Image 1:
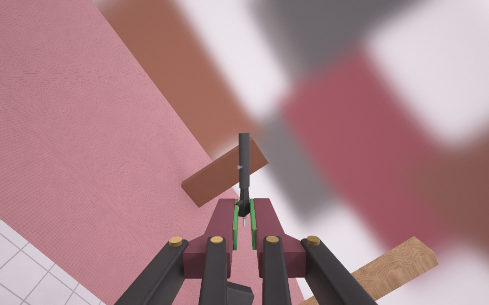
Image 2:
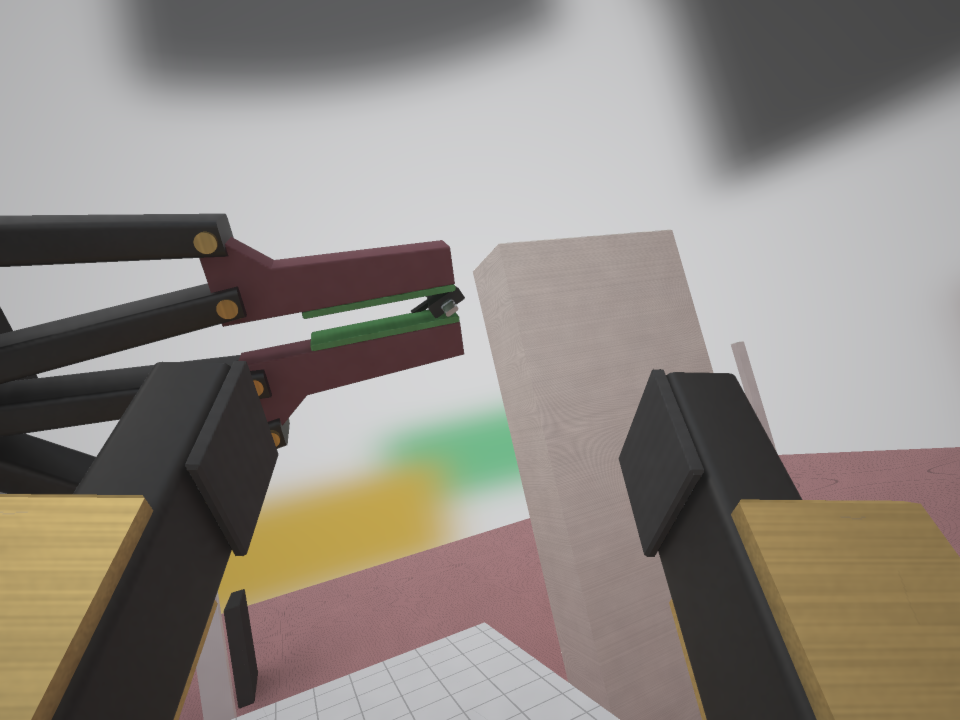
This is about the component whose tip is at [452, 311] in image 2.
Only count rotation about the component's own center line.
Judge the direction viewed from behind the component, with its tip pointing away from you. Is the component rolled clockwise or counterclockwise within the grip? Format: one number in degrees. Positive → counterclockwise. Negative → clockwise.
-26
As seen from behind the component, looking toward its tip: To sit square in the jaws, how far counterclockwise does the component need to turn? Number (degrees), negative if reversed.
26
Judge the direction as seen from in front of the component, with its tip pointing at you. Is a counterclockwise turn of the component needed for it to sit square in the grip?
no
